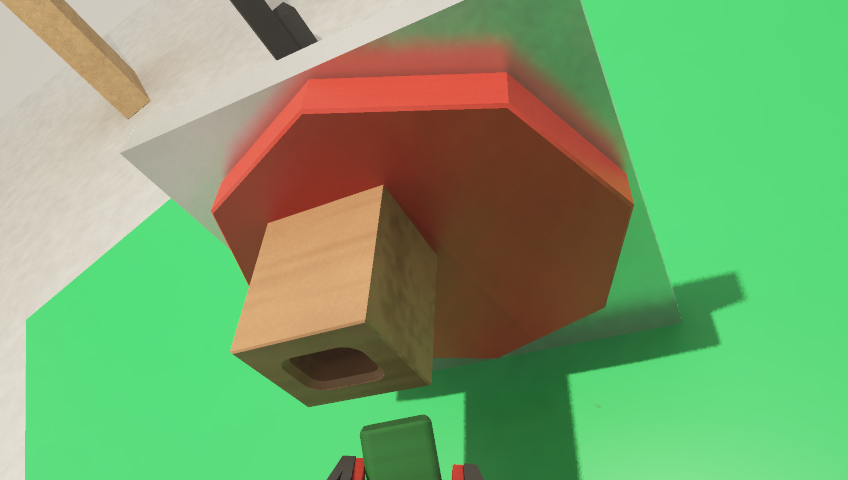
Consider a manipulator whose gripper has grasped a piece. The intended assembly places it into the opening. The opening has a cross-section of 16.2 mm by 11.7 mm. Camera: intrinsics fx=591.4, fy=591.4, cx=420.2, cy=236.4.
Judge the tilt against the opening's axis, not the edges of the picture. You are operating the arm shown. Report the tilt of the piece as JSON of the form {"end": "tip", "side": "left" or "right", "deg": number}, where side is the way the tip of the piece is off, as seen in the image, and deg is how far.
{"end": "tip", "side": "left", "deg": 16}
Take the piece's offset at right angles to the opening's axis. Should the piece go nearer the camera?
Yes
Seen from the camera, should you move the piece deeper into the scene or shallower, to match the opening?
Shallower
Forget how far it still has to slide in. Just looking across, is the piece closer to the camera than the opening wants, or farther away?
farther away
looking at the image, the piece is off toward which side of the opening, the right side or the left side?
the right side
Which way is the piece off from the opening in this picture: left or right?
right
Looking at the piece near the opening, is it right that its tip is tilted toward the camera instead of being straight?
Yes
